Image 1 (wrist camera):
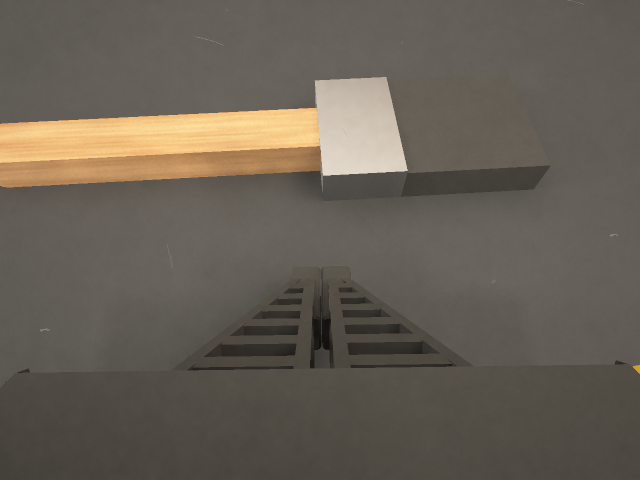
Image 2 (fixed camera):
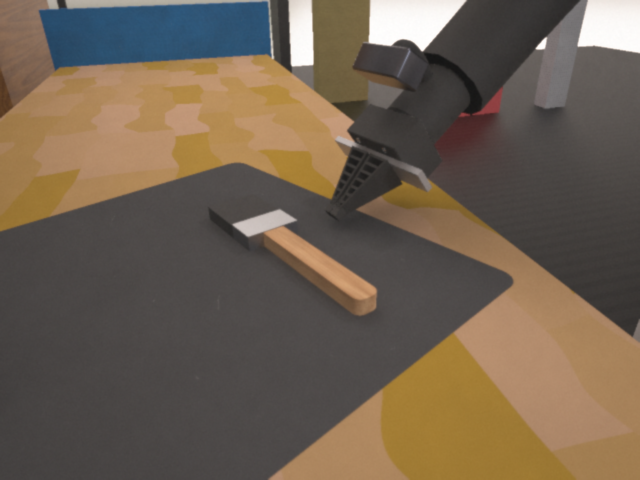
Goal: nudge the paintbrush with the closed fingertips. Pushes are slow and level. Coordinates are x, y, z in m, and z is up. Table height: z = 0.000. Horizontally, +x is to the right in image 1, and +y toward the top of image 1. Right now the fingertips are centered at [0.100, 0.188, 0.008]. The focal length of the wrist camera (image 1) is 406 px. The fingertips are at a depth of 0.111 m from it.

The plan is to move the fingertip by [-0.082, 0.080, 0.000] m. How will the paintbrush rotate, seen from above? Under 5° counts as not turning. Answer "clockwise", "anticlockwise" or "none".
clockwise
